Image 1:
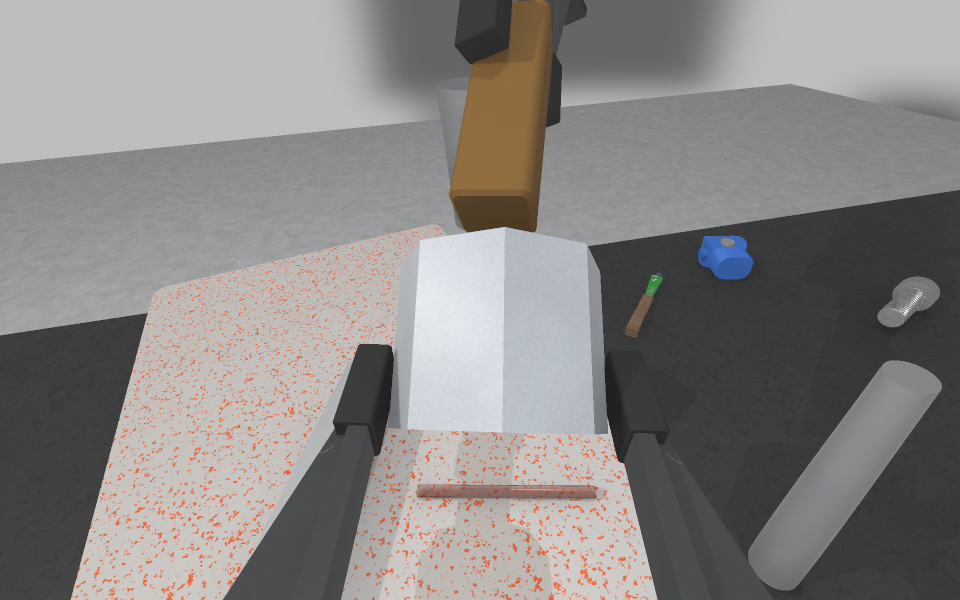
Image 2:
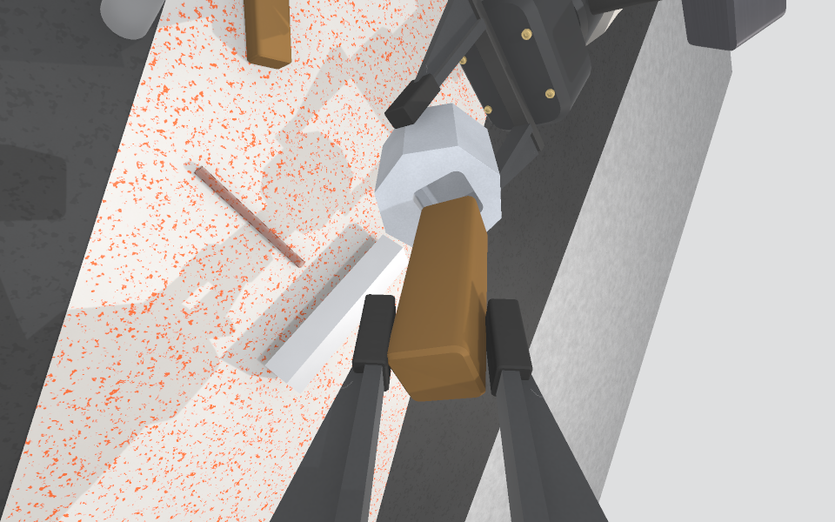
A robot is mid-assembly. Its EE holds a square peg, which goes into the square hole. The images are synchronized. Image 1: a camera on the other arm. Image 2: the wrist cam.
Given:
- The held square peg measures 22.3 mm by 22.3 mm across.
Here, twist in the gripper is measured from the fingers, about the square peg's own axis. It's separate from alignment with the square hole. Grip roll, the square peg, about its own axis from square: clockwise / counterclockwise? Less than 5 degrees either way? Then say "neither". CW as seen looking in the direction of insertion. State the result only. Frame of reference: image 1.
counterclockwise
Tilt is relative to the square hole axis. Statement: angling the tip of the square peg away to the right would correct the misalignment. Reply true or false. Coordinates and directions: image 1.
true
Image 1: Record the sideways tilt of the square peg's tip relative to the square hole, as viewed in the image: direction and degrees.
Left, 6°
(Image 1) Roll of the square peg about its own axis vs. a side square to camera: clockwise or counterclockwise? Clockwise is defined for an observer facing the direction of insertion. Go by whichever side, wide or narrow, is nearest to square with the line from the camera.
clockwise
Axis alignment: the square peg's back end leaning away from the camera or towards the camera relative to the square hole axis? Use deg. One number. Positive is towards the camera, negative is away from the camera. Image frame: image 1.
-5
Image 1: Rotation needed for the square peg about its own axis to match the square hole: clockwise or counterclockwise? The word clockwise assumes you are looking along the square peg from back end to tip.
counterclockwise
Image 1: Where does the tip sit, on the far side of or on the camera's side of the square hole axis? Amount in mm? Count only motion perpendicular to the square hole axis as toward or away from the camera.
1.7 mm to the camera's side
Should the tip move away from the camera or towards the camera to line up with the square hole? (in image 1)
away
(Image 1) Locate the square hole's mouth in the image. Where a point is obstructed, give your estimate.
(498, 264)
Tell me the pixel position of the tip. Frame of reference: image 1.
(494, 216)
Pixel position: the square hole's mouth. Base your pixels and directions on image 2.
(448, 202)
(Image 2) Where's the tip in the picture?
(454, 222)
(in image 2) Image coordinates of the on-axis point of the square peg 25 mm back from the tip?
(449, 262)
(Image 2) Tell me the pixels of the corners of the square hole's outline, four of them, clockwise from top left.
(408, 195), (459, 167), (486, 210), (437, 233)
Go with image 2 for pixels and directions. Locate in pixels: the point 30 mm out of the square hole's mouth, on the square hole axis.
(451, 248)
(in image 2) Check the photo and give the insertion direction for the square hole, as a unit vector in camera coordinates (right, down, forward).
[0.02, -0.68, 0.74]
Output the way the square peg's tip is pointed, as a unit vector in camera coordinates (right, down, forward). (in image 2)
[0.14, -0.64, 0.75]
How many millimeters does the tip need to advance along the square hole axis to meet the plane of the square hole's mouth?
13.6 mm
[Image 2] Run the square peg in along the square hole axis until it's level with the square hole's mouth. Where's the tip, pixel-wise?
(453, 203)
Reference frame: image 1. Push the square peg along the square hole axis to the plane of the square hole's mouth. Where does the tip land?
(493, 262)
